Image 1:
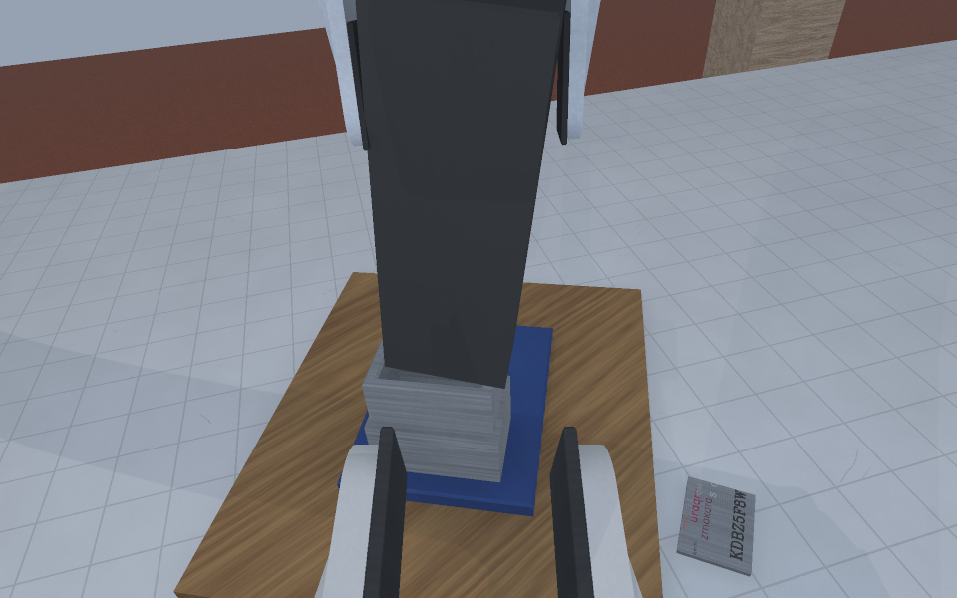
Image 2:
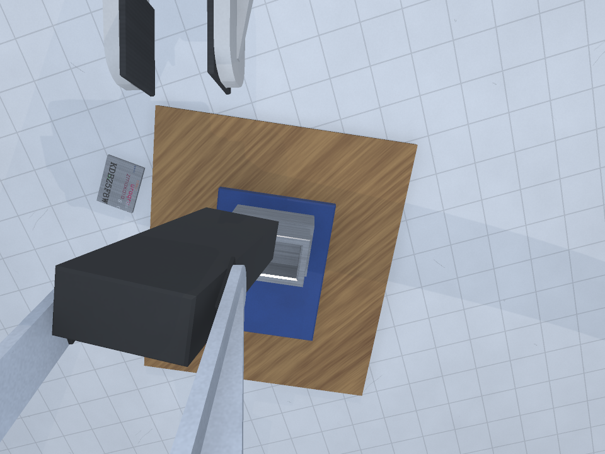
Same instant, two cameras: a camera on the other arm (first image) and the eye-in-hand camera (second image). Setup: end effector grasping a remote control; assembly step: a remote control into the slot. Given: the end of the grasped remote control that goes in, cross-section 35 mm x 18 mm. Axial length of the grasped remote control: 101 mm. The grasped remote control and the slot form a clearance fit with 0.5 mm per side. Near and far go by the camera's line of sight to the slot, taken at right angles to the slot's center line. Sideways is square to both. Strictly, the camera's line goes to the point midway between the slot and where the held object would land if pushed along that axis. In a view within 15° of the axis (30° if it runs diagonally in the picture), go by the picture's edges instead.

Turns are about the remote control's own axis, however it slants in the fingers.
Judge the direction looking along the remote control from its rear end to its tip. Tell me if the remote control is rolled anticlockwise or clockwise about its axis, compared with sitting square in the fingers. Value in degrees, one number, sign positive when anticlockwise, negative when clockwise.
-8.7
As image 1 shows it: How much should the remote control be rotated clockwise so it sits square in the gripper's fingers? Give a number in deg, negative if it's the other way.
-8.7
